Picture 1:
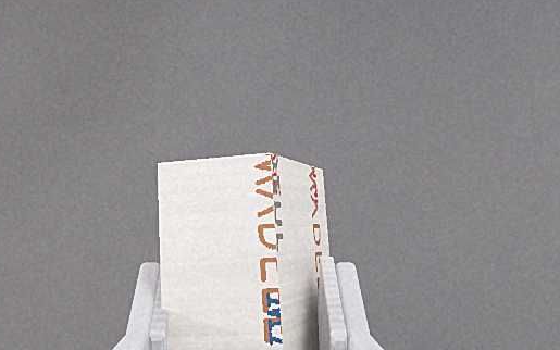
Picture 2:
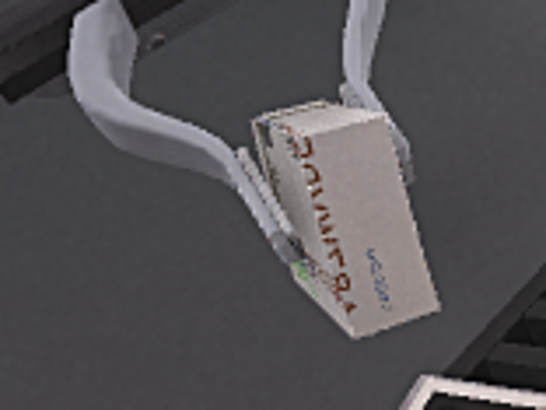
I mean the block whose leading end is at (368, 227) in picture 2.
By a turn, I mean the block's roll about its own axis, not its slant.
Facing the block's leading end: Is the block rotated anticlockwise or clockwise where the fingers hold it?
Clockwise
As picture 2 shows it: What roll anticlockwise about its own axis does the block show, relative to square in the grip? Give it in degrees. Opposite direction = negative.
-17.2
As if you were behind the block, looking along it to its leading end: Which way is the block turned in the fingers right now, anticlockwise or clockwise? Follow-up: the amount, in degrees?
17.2° anticlockwise
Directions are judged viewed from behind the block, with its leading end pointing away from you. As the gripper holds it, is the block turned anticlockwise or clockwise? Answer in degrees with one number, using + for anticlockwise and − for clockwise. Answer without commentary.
17.2
